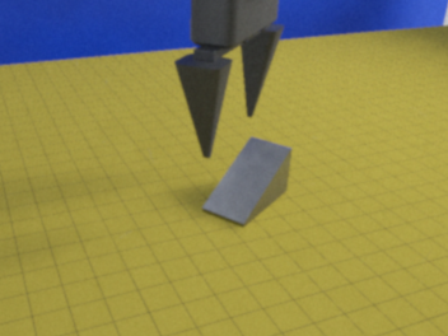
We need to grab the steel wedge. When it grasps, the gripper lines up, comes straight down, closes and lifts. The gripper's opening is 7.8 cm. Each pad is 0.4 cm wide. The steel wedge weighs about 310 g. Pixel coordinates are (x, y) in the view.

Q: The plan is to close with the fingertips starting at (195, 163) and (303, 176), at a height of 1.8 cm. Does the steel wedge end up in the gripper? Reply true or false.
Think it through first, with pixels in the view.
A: Way in: clear.
The fingers overlap it by 1.4 cm from their tips.
Width at the pads: 3.6 cm
Once gripped, the pads press on it about 20° from head-on.
Weight: about 310 g
Center of mass: (253, 181), 0.7 cm horizontally from the middle of where it's gripped
The pads can hold that.
Answer: true
